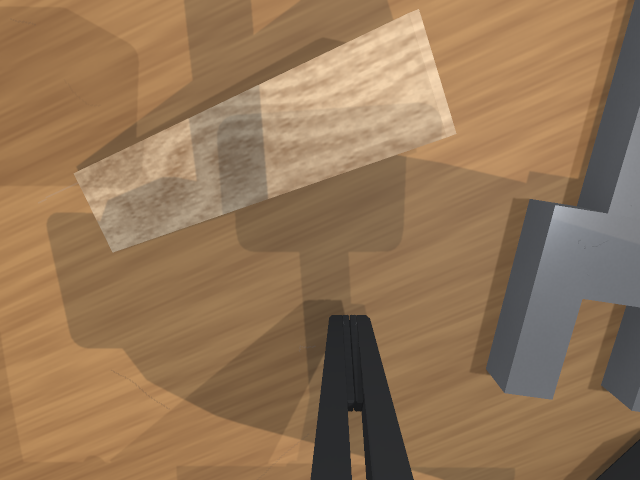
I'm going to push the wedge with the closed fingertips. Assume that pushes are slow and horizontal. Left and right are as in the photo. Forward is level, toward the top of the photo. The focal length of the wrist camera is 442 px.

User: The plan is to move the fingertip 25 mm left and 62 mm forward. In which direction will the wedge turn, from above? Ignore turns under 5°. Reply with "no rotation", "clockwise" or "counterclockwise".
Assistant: clockwise

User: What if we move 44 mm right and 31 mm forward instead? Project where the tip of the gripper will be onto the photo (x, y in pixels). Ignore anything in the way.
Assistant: [514, 211]
